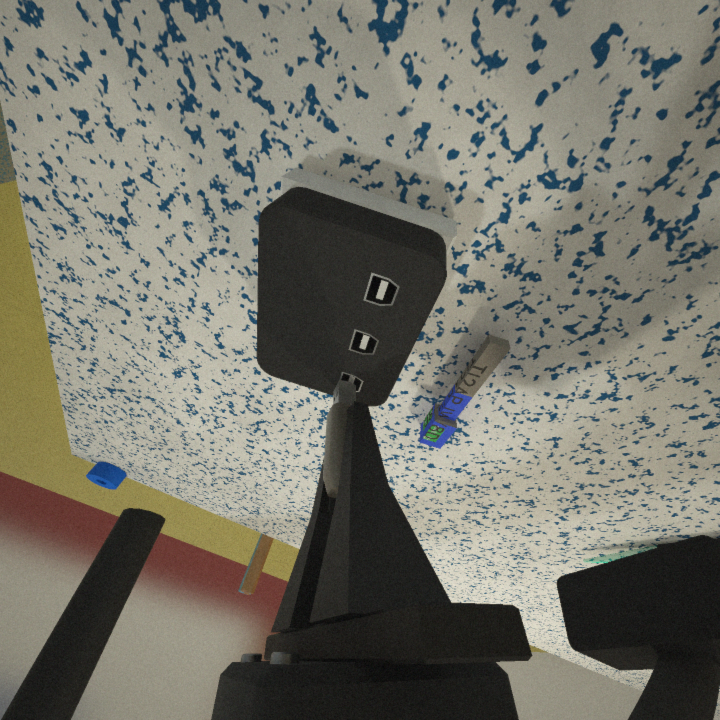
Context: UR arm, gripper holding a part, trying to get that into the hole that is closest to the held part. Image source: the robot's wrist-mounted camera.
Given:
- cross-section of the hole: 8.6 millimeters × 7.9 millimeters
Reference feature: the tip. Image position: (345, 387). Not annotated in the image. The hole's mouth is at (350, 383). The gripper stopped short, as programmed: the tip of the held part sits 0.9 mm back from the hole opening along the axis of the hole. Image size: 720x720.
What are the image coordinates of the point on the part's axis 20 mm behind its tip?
(344, 431)
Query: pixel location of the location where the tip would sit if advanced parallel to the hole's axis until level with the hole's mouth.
(345, 385)
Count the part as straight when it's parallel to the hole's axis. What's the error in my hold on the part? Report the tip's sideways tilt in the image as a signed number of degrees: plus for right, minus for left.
-12.9°
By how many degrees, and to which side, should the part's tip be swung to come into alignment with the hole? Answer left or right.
12.9 degrees, right
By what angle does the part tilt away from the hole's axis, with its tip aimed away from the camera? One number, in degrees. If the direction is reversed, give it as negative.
-1.6
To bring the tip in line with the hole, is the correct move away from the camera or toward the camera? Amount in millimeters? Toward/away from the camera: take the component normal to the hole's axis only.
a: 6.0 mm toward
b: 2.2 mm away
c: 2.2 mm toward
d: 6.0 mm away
c
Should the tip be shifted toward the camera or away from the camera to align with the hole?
toward
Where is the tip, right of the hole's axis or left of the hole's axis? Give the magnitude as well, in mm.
left, 1.6 mm
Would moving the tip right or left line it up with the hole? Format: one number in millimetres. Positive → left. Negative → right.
-1.6
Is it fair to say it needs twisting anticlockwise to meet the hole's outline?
Yes
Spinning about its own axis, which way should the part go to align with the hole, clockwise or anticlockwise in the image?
It should go anticlockwise.
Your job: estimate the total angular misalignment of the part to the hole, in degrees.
13.0°
